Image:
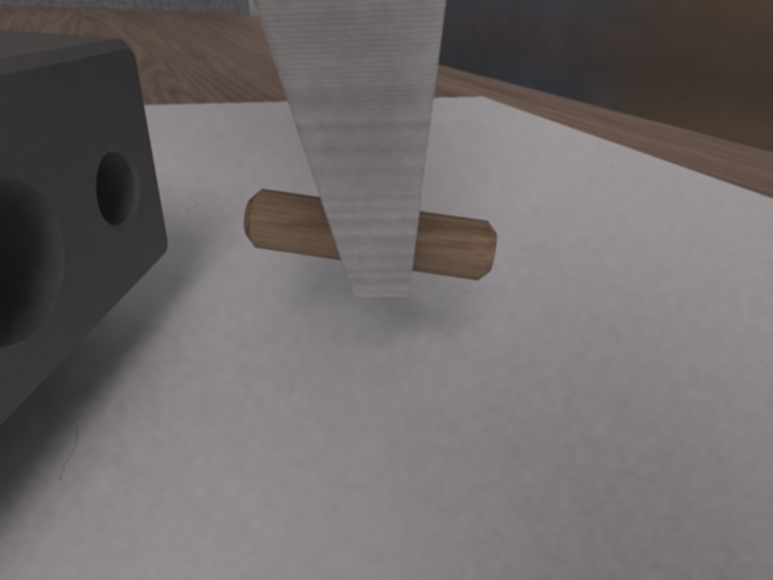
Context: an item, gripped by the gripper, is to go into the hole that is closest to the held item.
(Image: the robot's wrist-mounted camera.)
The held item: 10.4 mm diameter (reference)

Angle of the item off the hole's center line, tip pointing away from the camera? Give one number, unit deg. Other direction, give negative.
+3

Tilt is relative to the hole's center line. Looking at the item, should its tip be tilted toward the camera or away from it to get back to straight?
toward

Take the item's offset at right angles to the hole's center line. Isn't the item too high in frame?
No

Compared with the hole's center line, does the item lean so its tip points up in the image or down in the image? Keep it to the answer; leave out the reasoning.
Up

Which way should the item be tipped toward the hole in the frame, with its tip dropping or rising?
dropping

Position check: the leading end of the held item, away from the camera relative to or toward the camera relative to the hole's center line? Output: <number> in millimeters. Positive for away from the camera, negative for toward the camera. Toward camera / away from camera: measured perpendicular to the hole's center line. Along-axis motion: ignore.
+2.0

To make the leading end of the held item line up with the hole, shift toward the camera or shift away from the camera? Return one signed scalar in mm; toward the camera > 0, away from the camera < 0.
+2.0
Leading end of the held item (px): [250, 217]
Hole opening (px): [119, 189]
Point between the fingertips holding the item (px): [384, 272]
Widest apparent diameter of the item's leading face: 40 px
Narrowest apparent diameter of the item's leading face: 13 px
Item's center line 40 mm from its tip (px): [476, 249]
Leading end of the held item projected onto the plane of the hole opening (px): [126, 207]
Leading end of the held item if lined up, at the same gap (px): [248, 199]
